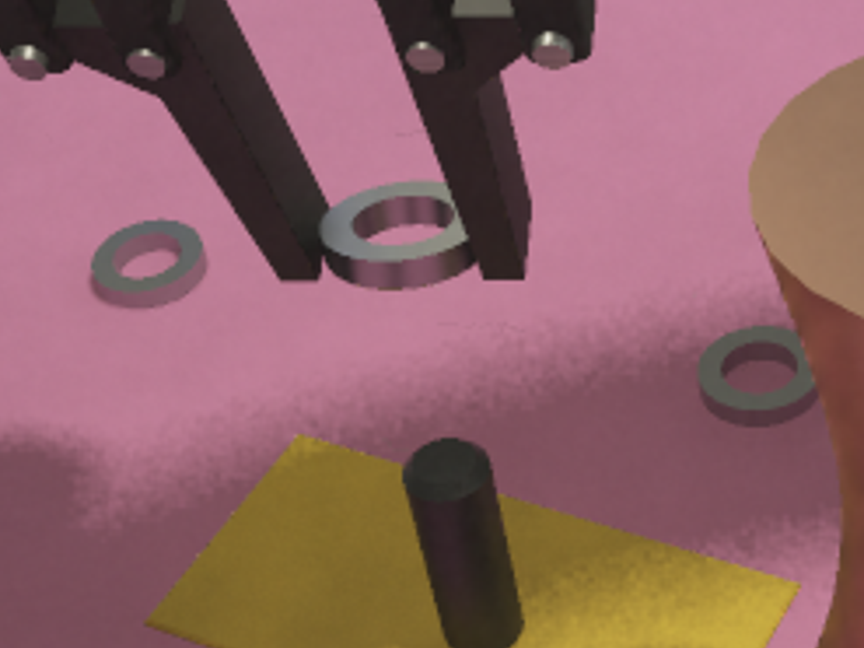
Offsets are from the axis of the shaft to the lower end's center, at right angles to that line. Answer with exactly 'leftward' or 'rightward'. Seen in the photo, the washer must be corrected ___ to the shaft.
leftward
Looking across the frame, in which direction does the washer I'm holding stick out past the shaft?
To the right.
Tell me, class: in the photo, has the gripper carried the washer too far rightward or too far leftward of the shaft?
It has carried it too far rightward.
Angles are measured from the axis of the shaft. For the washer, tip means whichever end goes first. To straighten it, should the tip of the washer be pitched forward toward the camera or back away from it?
The tip should be pitched back away from the camera.
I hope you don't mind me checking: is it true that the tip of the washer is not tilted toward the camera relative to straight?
No
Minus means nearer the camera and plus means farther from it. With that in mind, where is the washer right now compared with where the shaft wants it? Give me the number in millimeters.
+4.0 mm
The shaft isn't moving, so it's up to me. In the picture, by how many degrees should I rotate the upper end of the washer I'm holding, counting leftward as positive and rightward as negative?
3°
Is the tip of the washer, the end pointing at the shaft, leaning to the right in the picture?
No
